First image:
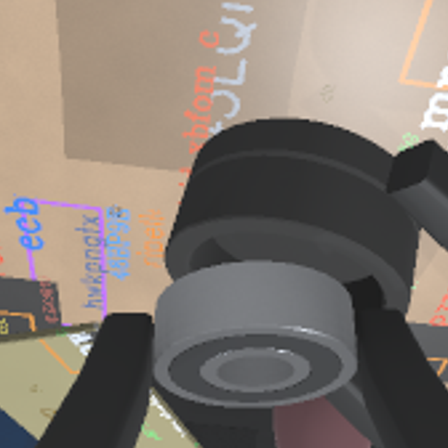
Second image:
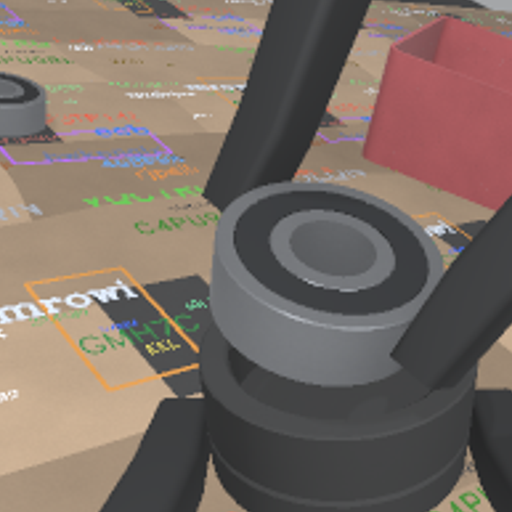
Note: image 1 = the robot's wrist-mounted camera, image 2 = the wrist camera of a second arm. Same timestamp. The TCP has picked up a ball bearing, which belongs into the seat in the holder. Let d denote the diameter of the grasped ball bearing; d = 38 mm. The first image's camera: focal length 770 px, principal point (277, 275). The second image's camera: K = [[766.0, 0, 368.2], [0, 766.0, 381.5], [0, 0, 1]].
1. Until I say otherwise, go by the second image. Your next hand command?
Tilt the ball bearing's rear end 11.1° to the left and 9.1° further from the camera, pivoting on its leading end. Move the ball bearing 3.3 mm to the right and 3.3 mm nearer to the camera. Then guide it straight in.
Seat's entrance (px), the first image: (284, 289)
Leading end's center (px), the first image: (254, 311)
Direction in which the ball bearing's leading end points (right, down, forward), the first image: [-0.04, -0.86, 0.50]
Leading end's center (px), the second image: (319, 305)
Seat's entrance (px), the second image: (339, 345)
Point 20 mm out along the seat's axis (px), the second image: (339, 243)
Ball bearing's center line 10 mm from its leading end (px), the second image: (330, 260)
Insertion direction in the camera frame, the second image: [-0.02, 0.79, 0.62]
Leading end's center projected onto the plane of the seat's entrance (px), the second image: (320, 334)
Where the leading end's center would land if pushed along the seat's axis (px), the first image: (261, 284)
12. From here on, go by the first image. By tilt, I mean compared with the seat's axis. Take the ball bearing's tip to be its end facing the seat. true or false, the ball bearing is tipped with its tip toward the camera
false
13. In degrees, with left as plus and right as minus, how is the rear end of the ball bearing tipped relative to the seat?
-14.1°
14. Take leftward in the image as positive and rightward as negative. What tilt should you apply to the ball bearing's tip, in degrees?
-14.1°
